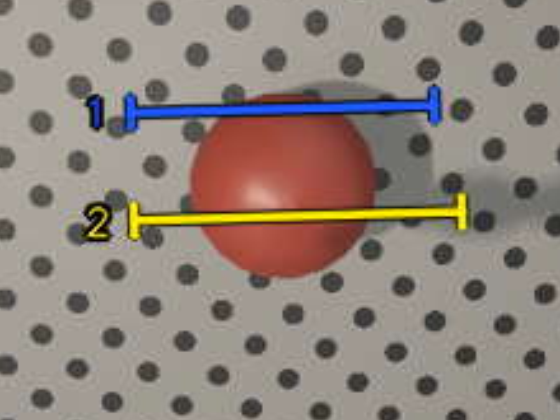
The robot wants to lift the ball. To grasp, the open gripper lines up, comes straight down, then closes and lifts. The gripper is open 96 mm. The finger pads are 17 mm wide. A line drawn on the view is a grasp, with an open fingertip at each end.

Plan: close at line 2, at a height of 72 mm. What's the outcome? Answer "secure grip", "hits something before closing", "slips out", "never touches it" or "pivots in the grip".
never touches it
